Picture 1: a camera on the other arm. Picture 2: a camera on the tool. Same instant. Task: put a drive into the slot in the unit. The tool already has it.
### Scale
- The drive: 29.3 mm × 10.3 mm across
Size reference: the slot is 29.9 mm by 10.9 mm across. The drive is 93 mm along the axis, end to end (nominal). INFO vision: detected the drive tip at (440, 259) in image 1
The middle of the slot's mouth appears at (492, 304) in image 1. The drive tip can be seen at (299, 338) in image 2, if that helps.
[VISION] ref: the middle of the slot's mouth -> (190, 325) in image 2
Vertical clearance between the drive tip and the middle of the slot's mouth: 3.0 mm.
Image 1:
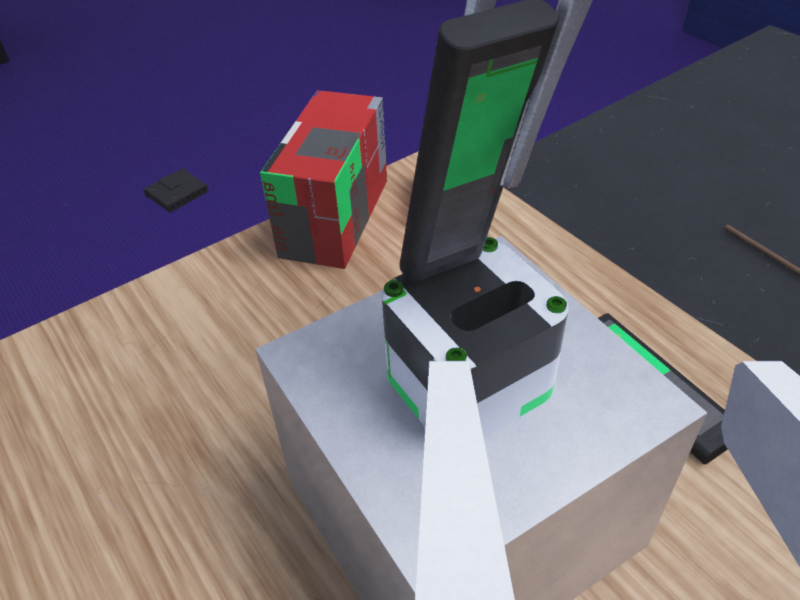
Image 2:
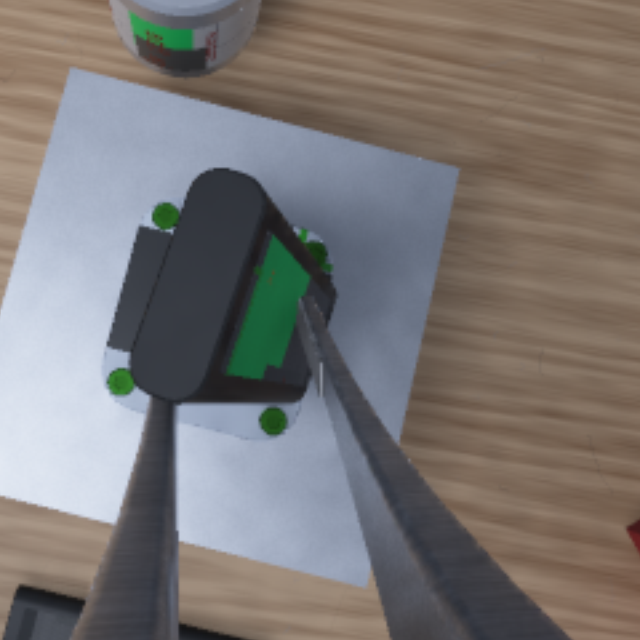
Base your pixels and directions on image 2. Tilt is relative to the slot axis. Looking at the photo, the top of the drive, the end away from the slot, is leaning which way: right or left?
left
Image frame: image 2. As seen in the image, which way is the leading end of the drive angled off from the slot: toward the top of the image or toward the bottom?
bottom
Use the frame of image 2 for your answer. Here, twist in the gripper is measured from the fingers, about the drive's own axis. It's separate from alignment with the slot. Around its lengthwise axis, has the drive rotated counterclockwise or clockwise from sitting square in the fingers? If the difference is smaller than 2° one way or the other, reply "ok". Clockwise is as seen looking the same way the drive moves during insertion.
Clockwise
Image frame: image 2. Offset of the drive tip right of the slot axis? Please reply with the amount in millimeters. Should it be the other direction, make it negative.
24.5
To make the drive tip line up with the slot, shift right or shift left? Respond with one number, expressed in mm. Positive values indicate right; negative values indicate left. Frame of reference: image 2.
-24.5
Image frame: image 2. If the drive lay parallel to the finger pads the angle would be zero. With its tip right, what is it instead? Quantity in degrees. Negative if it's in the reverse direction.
14.4
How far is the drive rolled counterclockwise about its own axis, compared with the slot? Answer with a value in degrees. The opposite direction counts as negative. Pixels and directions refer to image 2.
-4.8
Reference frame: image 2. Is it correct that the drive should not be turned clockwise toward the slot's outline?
Yes
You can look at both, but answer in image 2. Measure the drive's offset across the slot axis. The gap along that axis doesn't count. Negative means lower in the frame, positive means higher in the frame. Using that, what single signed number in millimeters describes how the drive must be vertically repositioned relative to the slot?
+3.0 mm
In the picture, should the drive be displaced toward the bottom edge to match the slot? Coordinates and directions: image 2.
No
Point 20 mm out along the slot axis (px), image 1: (496, 257)
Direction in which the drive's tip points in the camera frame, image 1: [-0.10, 0.52, 0.85]
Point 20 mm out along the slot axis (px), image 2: (189, 324)
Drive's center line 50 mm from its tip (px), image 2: (260, 316)
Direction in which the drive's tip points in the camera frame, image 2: [0.21, 0.20, 0.96]
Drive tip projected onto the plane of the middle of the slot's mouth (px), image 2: (298, 338)
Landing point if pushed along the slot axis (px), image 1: (440, 265)
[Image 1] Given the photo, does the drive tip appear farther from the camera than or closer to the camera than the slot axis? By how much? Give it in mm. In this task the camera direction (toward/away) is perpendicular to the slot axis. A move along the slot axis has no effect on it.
Farther, 17.5 mm
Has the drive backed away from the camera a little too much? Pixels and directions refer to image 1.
Yes
